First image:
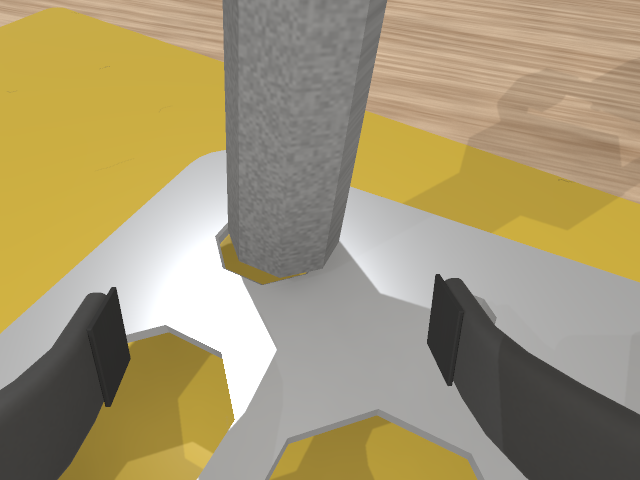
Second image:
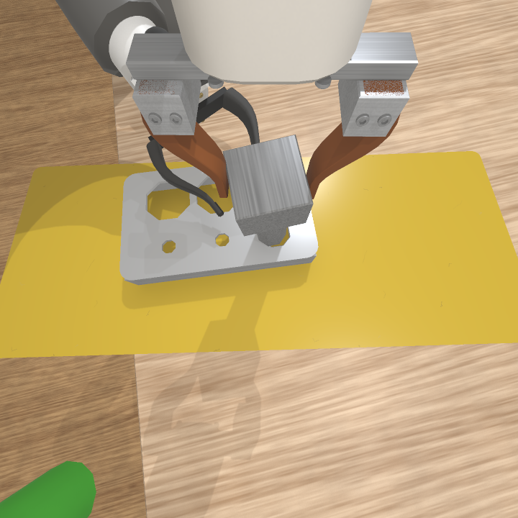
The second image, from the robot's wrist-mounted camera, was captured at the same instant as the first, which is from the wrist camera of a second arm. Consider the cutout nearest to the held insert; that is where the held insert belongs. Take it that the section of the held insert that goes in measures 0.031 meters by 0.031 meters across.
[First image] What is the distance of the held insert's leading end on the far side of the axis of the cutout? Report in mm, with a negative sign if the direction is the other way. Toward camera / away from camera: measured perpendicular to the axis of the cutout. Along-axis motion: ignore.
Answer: -3.0
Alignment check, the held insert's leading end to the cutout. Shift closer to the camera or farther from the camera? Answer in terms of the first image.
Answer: Farther
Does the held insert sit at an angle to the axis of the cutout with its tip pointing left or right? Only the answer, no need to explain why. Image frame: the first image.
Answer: Left
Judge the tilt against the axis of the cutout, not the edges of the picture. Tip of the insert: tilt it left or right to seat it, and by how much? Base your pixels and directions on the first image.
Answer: Right by 7°
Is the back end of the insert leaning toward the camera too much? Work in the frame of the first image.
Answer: No
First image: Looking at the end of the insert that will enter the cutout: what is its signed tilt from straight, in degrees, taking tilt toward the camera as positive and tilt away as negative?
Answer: 3°
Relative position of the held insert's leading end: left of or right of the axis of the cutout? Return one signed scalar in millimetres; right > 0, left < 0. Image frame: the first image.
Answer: 3.8
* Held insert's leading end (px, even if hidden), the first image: [283, 239]
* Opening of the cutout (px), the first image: [271, 239]
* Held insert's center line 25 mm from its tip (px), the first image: [289, 171]
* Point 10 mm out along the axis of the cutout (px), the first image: [268, 216]
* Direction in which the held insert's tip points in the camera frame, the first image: [-0.12, 0.72, 0.69]
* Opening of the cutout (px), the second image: [275, 233]
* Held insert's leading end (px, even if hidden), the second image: [271, 232]
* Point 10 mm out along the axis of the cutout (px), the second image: [275, 229]
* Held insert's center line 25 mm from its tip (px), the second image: [270, 225]
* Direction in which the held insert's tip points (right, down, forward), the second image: [0.08, 0.16, 0.98]
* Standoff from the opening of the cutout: 2.8 mm
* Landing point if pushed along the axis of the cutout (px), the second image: [271, 233]
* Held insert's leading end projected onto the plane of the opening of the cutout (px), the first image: [284, 245]
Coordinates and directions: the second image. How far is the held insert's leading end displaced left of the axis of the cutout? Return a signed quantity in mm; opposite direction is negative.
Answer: 4.7
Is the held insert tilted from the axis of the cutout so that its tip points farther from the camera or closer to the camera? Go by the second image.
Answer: Farther
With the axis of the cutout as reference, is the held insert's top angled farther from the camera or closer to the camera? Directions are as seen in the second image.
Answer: Closer
